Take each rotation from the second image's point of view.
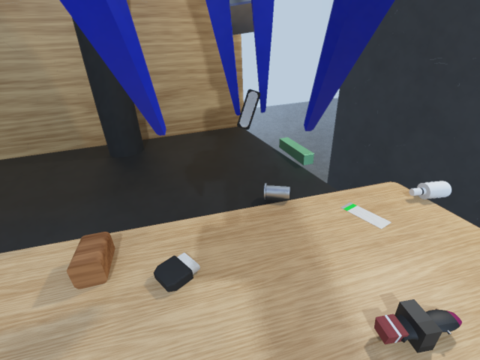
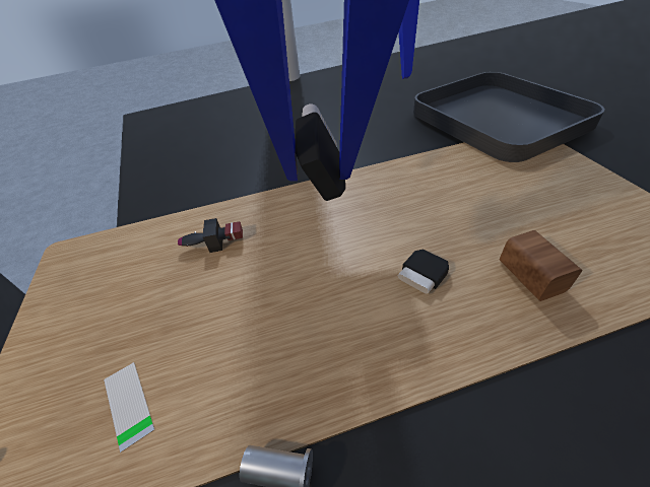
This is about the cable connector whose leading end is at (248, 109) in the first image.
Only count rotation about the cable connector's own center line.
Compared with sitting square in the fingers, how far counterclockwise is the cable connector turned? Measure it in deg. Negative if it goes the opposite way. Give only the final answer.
24
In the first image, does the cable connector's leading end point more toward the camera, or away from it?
Toward
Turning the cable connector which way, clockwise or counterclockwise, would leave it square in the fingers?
Clockwise
